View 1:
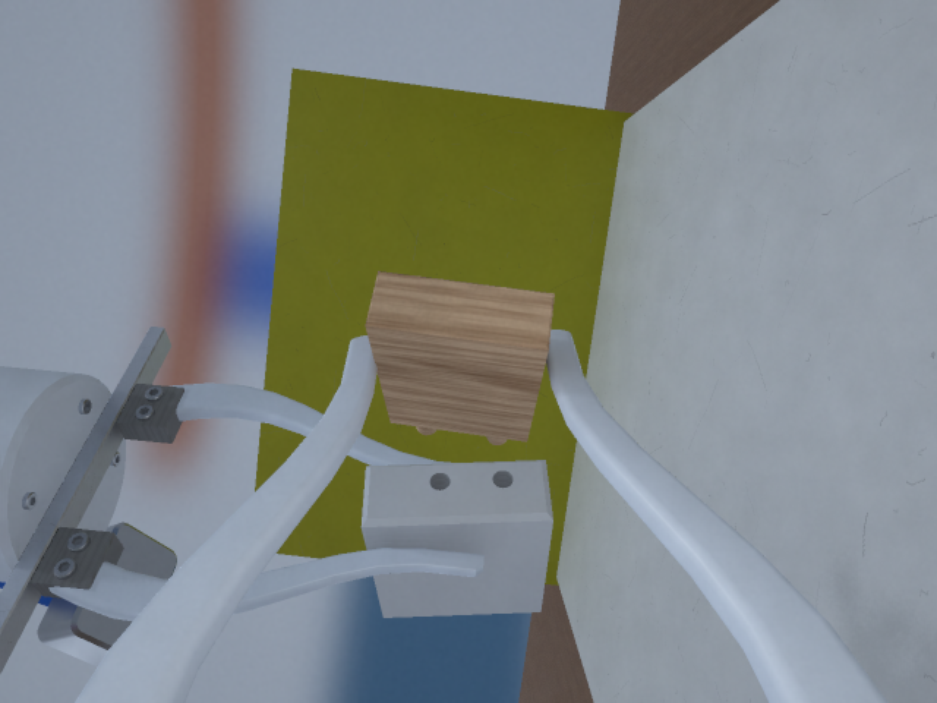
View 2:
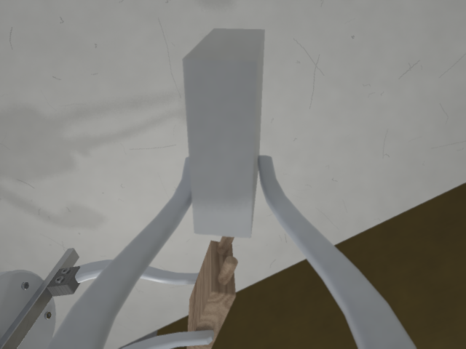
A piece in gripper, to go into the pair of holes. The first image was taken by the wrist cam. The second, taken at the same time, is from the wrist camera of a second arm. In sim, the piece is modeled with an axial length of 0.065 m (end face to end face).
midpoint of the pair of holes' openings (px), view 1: [471, 480]
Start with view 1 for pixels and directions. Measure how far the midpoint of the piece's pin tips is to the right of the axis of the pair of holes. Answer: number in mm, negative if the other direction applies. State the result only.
-2
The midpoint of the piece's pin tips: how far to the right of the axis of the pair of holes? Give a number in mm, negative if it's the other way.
-2
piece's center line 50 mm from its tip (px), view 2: [204, 309]
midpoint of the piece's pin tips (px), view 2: [231, 245]
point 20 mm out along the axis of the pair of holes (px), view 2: [238, 228]
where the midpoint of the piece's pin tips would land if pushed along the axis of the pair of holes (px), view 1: [464, 490]
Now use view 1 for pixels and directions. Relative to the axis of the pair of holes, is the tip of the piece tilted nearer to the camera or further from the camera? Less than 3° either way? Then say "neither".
further
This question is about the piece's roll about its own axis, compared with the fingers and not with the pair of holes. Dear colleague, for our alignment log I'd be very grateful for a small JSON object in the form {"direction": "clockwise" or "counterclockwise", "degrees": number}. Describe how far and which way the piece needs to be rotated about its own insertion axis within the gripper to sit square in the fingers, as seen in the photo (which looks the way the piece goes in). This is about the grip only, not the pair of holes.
{"direction": "counterclockwise", "degrees": 10}
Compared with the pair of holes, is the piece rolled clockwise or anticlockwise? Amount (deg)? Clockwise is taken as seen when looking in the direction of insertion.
clockwise, 10°
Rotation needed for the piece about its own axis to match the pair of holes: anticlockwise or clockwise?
anticlockwise
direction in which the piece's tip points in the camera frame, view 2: [0.29, -0.80, -0.52]
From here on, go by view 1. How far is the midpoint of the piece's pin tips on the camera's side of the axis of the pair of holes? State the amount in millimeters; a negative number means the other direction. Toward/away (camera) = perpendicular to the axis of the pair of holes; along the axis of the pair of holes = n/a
3
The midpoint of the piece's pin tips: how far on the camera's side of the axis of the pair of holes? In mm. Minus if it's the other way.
3
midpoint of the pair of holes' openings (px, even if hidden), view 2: [239, 192]
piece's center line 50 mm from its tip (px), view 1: [461, 345]
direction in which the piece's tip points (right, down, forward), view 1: [0.00, 0.44, 0.90]
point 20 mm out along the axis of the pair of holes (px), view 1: [470, 439]
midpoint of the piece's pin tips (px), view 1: [462, 430]
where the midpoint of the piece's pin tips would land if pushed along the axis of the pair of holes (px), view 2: [231, 194]
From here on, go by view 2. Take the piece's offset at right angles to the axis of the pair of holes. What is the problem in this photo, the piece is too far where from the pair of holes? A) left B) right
A
